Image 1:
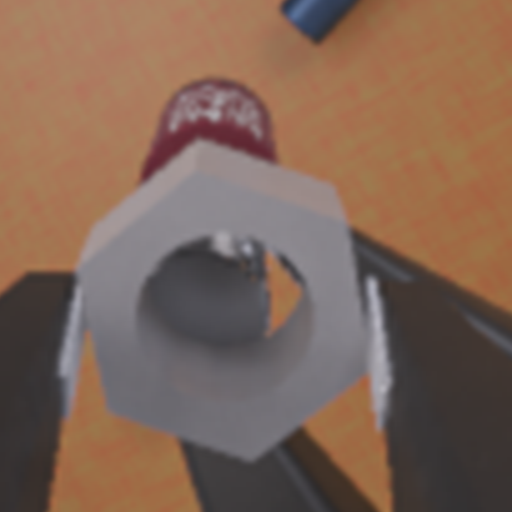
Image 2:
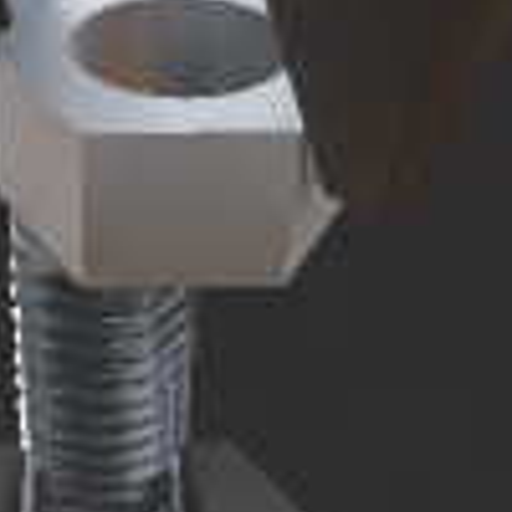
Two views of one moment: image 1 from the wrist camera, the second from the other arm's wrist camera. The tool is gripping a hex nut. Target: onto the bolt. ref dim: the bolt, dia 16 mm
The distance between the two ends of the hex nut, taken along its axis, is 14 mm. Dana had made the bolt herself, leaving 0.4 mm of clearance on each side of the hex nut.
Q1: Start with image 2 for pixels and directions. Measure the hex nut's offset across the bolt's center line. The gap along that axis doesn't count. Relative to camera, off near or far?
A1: Far
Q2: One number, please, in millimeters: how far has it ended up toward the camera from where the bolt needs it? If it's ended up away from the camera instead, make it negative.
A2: -3 mm
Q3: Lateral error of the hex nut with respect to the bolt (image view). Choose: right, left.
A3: Right
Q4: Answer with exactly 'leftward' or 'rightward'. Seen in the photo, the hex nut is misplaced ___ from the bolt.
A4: rightward
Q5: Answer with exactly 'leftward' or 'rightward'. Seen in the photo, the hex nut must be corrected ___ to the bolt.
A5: leftward
